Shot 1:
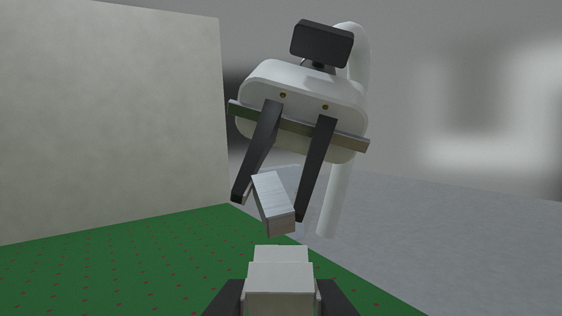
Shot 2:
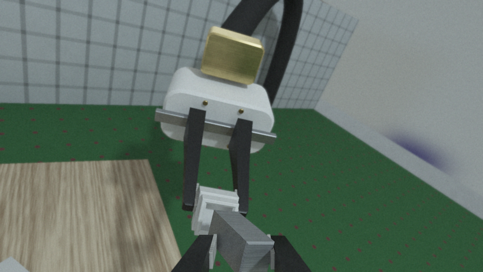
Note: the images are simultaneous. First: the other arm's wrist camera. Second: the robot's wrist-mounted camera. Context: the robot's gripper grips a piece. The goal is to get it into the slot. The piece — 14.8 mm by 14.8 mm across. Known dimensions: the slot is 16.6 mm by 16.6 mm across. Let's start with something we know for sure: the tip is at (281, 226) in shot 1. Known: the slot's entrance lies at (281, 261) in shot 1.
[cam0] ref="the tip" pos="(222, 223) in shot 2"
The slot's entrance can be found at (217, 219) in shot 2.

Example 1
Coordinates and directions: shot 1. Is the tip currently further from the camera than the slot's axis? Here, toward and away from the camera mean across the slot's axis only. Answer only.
No
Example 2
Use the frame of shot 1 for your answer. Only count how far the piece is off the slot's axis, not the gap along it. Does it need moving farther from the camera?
Yes.
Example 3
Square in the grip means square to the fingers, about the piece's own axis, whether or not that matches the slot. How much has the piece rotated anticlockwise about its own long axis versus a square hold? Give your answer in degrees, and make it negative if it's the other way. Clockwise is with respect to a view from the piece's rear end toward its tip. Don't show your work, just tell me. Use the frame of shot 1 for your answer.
-15
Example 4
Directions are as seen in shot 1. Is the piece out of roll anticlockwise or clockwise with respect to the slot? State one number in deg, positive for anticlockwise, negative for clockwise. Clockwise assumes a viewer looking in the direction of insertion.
-1
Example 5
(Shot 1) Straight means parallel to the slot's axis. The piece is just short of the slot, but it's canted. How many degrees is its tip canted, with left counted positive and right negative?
-18°
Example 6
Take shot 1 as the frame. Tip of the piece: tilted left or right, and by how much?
Right by 18°
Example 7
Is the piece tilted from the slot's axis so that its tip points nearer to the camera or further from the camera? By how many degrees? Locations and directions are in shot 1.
0°
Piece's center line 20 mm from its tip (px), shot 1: (271, 200)
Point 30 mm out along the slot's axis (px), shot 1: (282, 214)
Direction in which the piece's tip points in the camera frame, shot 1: [0.29, 0.53, -0.80]
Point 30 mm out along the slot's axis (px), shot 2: (222, 242)
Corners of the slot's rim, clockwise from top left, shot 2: (206, 204), (233, 208), (227, 234), (200, 231)
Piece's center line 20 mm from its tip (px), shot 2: (239, 240)
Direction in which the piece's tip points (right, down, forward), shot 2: [-0.47, -0.12, 0.87]
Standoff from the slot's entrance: 17.2 mm
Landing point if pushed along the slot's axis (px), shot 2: (219, 212)
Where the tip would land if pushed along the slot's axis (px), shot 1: (280, 254)
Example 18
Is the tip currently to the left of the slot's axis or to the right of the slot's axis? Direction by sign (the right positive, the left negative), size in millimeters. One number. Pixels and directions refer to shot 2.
2.4
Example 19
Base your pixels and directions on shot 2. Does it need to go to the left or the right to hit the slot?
left
